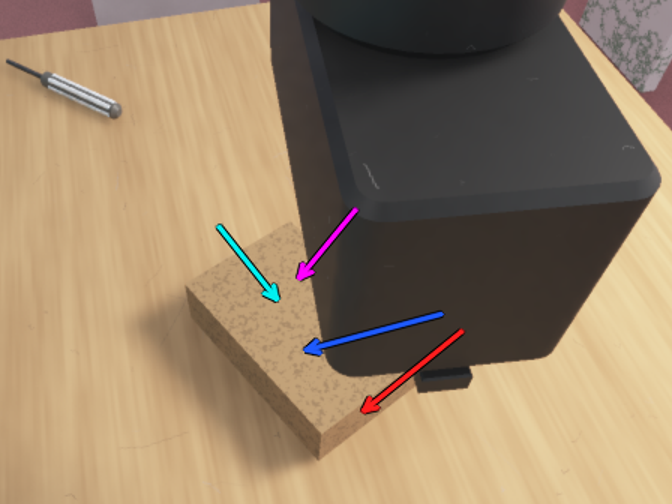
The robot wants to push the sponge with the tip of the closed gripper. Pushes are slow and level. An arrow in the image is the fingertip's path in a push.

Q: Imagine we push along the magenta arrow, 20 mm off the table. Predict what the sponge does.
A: It slides, and turns counterclockwise by about 15° (seen from above).
